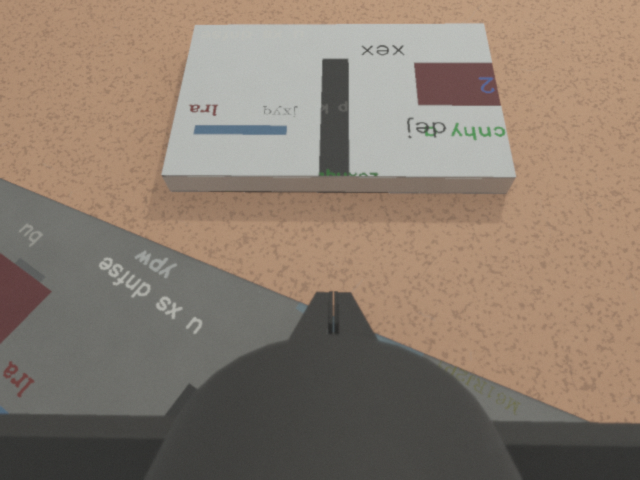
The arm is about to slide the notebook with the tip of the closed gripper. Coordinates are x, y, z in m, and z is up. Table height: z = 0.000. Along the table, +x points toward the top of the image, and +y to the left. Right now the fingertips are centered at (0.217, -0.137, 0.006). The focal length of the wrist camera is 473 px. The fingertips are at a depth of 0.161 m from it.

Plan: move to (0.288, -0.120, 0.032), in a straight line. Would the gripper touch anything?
No

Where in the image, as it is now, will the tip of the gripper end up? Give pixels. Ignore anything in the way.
(284, 94)

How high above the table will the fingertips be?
0.032 m

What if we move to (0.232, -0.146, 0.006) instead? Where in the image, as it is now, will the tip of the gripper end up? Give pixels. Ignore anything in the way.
(357, 263)

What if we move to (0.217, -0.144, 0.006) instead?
(354, 303)
